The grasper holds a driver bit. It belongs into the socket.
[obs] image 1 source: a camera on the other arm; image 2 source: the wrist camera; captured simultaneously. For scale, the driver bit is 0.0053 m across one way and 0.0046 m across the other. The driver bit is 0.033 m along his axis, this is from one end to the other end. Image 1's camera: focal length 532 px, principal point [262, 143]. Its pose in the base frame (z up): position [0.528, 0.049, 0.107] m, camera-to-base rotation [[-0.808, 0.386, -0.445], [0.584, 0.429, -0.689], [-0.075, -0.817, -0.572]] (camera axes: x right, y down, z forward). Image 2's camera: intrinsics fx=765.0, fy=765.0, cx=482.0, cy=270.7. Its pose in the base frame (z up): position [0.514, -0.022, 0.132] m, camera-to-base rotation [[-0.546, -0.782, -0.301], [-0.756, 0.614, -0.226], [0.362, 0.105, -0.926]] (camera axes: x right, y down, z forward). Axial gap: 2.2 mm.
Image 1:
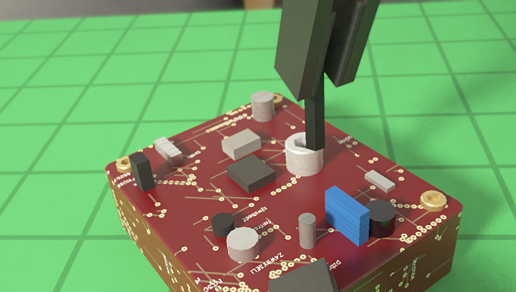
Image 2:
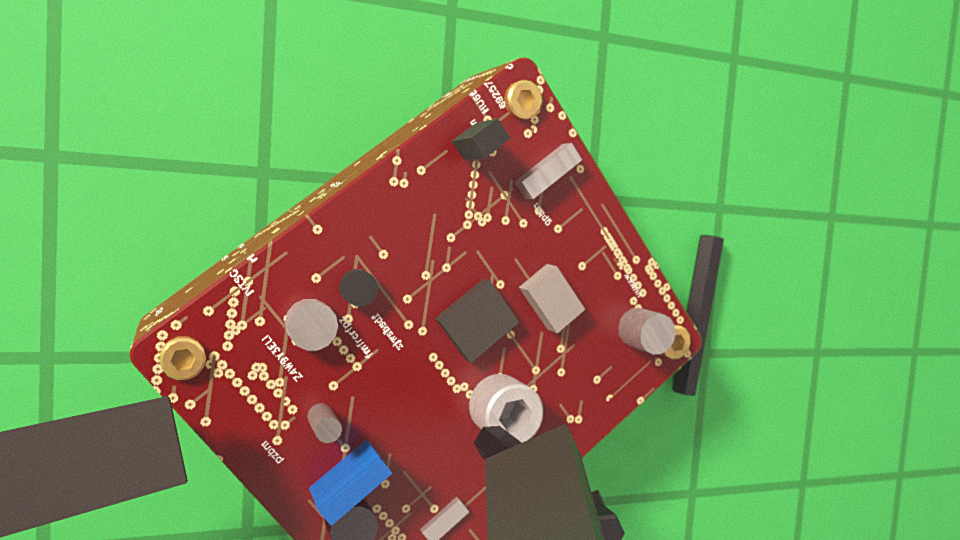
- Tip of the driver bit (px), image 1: [315, 146]
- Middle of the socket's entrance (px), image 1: [303, 141]
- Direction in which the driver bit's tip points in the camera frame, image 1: [0.07, 0.82, 0.57]
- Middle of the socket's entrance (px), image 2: [515, 416]
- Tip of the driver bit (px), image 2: [489, 440]
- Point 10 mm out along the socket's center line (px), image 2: [544, 436]
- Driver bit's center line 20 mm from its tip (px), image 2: [550, 491]
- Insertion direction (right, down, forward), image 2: [-0.36, -0.10, 0.93]
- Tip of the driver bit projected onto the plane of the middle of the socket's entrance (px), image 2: [484, 436]
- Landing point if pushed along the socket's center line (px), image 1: [315, 153]
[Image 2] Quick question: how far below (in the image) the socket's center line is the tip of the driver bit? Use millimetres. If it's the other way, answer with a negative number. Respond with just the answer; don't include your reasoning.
2.5
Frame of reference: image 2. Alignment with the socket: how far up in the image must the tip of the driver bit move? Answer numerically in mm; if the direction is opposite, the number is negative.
2.5
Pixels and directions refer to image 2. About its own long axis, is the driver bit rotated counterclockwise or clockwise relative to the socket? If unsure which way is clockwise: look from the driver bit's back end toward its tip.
Clockwise
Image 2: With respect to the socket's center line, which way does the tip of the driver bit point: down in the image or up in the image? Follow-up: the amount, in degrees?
0.0°
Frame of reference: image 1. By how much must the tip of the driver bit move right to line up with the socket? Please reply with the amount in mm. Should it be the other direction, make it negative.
-2.8
